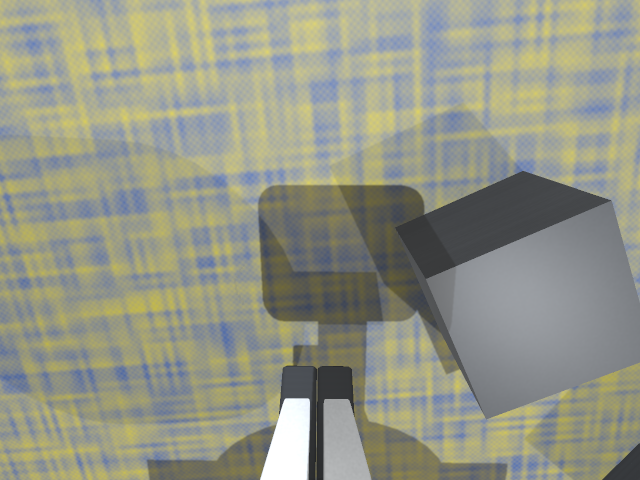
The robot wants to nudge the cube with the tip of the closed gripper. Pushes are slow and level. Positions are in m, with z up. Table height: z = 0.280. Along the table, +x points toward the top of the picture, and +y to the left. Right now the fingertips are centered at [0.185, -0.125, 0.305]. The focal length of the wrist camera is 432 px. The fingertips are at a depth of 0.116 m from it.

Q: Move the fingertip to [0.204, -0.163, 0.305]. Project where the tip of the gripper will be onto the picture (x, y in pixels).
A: [466, 310]

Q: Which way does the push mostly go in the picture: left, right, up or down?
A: right

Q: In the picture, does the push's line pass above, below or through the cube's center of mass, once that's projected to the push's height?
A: Through it

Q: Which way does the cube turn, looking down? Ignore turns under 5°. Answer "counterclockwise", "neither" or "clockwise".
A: neither
